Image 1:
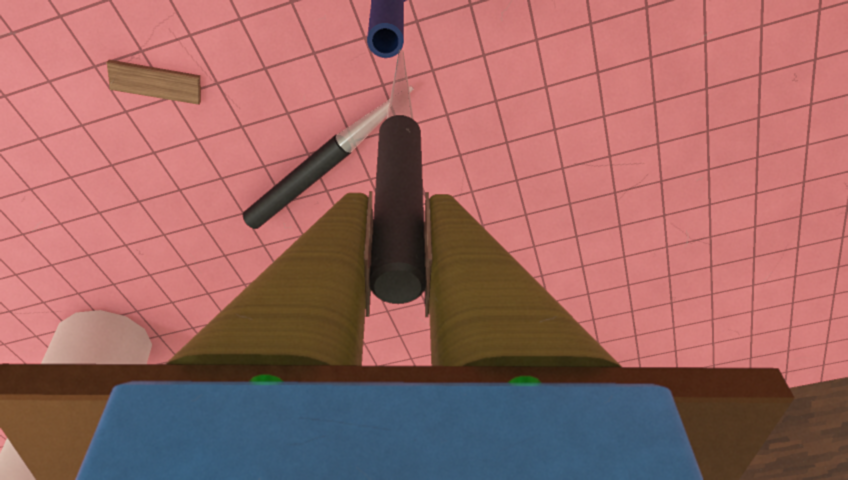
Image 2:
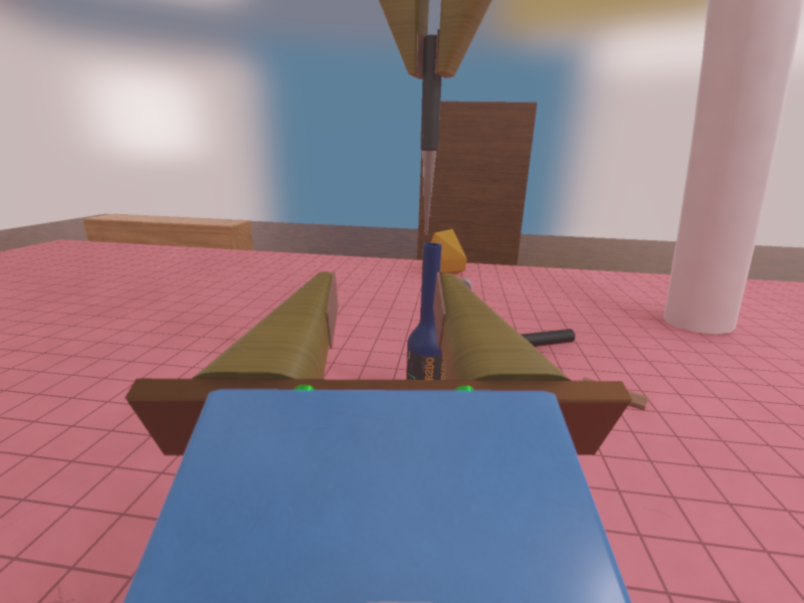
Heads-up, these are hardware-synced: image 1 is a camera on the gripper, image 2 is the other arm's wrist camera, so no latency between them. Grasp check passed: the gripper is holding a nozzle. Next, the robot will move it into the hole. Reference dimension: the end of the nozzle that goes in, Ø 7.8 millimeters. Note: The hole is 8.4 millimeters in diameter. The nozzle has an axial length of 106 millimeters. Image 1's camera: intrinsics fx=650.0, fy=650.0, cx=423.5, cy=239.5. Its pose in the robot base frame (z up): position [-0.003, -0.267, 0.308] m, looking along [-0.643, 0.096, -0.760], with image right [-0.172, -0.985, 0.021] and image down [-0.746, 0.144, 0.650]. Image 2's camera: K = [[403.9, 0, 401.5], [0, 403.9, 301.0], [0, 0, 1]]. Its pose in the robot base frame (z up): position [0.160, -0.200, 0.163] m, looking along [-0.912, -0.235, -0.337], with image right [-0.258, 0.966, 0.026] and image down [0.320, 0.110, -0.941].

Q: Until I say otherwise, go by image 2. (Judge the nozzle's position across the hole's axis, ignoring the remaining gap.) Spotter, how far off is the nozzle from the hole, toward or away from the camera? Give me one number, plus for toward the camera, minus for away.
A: -2.9 mm
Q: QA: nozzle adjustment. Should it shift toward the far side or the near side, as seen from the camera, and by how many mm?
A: Near side, 2.9 mm
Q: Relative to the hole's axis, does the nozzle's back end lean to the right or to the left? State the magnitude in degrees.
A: left, 0.5 degrees
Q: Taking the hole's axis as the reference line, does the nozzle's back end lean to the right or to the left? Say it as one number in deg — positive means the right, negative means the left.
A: -0.5
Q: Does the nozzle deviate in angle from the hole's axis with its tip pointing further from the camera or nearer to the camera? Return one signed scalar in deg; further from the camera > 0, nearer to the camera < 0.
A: 1.2
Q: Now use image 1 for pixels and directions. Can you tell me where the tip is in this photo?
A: (401, 51)
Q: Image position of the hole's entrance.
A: (385, 40)
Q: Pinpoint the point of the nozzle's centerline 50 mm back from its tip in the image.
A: (399, 133)
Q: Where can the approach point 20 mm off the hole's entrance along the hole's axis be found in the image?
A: (383, 69)
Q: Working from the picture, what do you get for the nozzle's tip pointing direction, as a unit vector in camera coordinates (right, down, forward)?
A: [-0.02, -0.63, 0.77]
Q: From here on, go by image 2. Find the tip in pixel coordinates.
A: (426, 235)
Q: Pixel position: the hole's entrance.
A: (432, 244)
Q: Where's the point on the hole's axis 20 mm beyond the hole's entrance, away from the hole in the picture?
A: (434, 211)
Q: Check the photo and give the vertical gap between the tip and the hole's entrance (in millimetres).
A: 5.3 mm
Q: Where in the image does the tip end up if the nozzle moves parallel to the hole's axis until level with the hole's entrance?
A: (425, 243)
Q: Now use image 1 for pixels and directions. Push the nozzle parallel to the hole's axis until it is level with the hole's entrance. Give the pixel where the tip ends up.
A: (401, 44)
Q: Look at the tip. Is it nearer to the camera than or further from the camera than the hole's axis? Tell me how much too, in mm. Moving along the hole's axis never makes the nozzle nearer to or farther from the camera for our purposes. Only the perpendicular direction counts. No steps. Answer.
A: further, 0.9 mm
